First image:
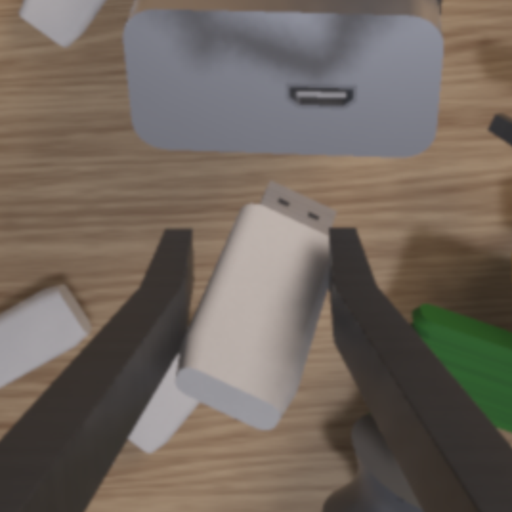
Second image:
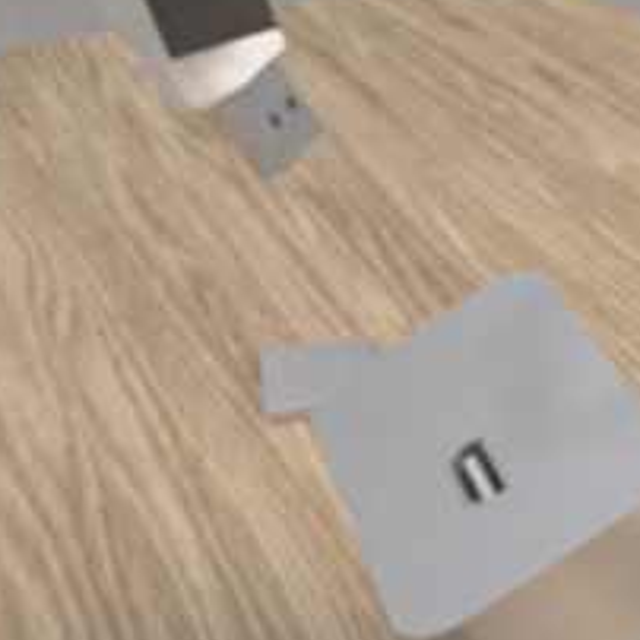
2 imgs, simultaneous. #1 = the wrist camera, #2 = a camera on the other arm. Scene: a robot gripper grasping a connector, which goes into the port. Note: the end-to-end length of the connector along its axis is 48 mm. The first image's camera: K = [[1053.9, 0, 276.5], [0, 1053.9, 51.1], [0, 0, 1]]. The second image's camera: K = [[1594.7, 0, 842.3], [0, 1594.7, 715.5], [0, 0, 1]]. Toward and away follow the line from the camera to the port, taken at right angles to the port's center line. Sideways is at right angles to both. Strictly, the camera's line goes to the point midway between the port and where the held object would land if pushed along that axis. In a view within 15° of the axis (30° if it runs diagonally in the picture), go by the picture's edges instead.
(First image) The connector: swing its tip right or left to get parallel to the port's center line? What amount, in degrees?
left, 10.5 degrees

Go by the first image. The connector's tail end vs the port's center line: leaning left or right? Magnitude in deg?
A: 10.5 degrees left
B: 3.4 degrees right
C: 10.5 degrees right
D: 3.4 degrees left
A

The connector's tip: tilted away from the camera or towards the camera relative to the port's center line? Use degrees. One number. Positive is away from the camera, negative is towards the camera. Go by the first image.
-0.8

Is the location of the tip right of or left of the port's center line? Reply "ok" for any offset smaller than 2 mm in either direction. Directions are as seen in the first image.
left

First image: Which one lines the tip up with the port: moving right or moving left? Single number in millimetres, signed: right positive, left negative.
2.8

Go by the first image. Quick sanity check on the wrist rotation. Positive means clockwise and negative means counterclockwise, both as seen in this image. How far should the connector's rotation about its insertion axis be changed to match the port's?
-21.1°

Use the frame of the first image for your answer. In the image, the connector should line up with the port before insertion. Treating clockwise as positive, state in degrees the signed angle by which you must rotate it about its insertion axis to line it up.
-21.1°

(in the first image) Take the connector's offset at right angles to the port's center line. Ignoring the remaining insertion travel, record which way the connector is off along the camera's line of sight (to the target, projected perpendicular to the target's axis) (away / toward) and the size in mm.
Toward, 3.9 mm

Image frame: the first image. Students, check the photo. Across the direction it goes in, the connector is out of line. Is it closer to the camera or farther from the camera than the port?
Closer

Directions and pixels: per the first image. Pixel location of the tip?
[299, 202]

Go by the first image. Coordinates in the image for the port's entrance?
[321, 96]

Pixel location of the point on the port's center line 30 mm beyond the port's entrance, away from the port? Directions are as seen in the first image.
[315, 180]

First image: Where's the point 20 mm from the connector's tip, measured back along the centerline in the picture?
[273, 275]

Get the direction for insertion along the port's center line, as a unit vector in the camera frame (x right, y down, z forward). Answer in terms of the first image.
[0.07, -0.53, 0.84]

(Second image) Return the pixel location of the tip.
[292, 158]

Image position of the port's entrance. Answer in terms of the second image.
[475, 473]

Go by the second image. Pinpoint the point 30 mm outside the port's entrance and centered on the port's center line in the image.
[330, 276]

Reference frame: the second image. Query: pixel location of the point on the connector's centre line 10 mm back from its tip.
[230, 71]

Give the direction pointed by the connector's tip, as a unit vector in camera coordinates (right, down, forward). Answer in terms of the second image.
[0.45, 0.71, 0.53]

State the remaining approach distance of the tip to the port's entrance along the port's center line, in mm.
41.8 mm

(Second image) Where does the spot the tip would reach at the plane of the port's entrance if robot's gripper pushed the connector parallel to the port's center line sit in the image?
[498, 446]

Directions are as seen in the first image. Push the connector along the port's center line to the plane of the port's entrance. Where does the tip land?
[309, 81]
